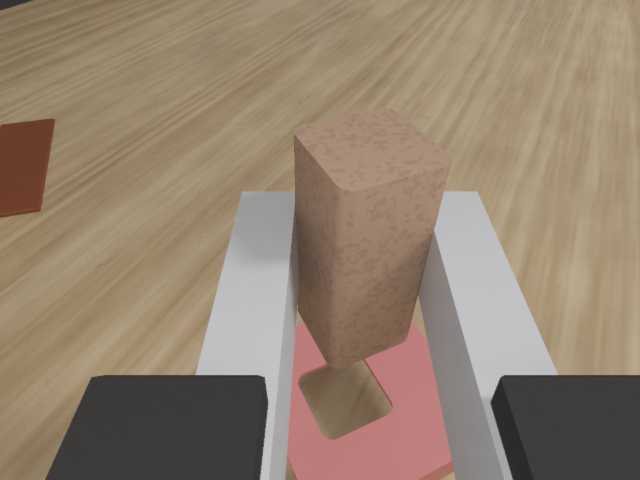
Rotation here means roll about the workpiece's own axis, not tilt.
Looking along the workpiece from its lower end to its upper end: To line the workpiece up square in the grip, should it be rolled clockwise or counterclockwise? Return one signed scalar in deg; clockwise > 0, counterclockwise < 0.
-26

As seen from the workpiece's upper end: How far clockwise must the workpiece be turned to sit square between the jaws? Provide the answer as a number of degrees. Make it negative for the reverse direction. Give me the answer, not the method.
26

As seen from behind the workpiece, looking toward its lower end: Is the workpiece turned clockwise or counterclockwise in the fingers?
Counterclockwise
